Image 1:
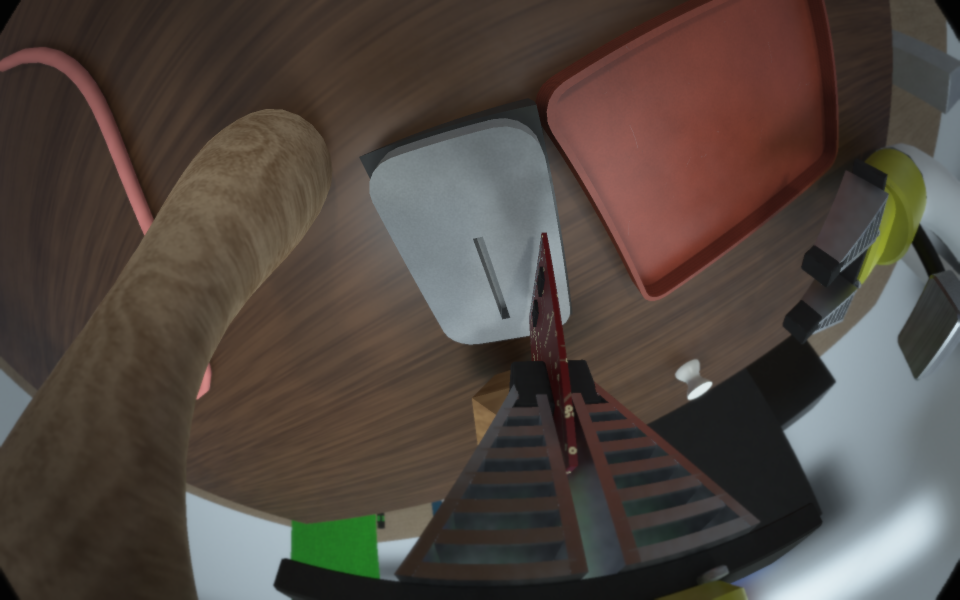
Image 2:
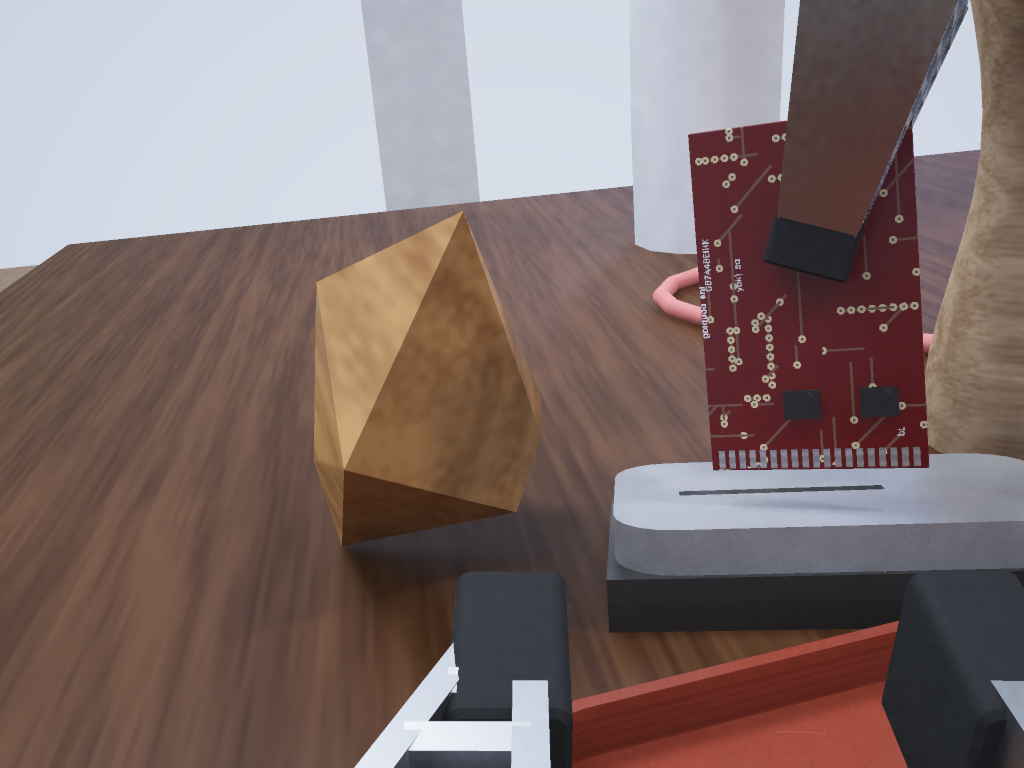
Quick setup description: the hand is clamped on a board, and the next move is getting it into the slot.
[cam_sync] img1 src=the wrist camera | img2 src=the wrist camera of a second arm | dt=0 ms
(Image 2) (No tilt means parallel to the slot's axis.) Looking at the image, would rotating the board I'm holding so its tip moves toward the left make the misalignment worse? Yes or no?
No
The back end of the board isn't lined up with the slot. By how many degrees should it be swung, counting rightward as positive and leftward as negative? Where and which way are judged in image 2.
+2.3°
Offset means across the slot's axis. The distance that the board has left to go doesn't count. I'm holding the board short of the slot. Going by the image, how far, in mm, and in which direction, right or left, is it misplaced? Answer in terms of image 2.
7.3 mm, right
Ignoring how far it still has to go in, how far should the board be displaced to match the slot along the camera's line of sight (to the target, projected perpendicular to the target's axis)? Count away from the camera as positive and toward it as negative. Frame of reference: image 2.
+15.2 mm
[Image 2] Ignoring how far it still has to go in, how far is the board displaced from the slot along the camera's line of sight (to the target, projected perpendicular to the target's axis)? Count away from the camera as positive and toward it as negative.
-15.2 mm
